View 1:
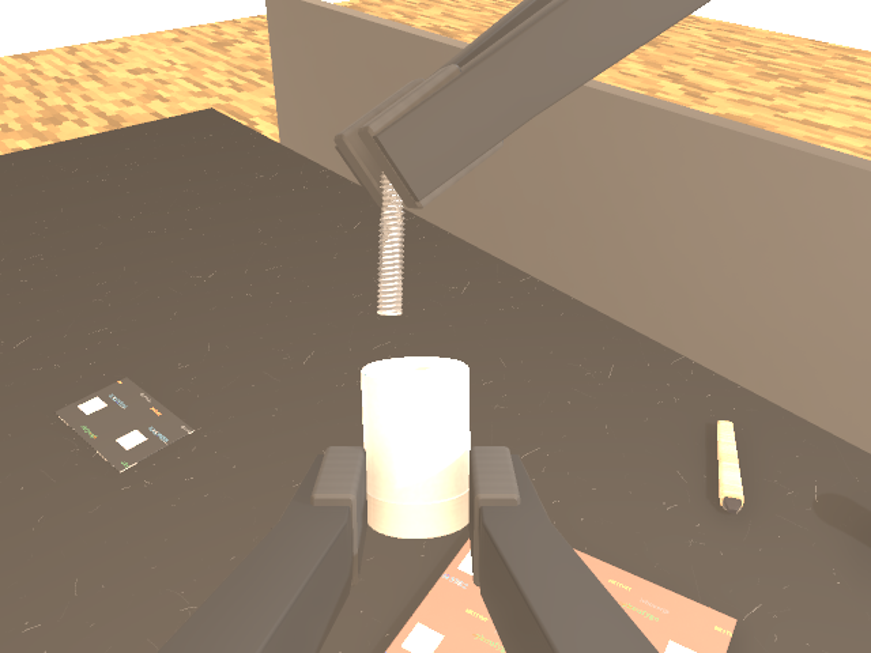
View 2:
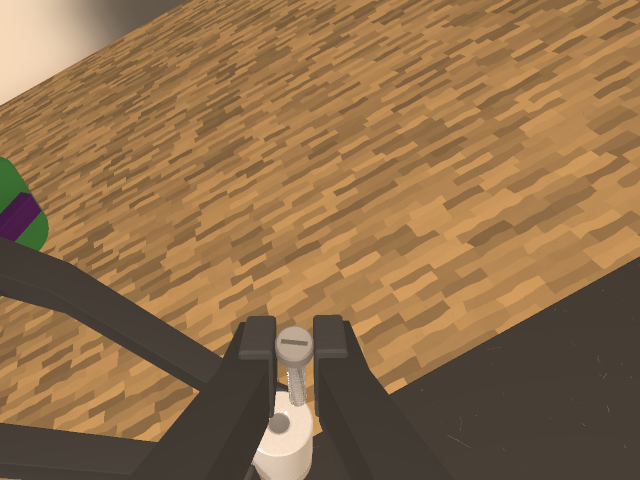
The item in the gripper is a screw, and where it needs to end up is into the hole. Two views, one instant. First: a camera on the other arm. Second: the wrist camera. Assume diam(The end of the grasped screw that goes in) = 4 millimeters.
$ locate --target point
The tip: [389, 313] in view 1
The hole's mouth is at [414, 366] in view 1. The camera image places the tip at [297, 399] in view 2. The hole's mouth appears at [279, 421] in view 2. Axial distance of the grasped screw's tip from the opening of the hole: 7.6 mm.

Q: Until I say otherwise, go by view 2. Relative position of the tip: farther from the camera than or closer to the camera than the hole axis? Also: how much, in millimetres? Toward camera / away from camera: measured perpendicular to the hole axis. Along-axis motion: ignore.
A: 2.0 mm farther
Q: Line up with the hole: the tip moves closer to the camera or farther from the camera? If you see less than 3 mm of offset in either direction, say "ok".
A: ok
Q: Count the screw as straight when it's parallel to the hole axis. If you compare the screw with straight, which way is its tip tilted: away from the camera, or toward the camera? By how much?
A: Away from the camera, 3.1 degrees
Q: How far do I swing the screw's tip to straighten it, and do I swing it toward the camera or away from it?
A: 3.1°, toward the camera
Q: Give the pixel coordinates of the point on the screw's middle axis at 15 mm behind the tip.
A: [296, 371]
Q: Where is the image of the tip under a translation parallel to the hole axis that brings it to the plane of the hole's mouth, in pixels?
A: [298, 412]
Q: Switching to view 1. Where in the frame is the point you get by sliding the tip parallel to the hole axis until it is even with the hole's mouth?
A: [391, 362]
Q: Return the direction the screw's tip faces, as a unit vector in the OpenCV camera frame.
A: [-0.03, 0.99, 0.14]
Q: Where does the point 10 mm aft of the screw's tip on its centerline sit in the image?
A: [391, 248]
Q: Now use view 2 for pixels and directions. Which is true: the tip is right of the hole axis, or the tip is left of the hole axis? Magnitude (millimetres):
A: 4.7 mm right
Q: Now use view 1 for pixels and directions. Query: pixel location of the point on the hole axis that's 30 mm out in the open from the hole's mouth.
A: [409, 164]
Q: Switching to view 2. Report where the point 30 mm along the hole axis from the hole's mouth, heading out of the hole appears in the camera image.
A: [274, 361]
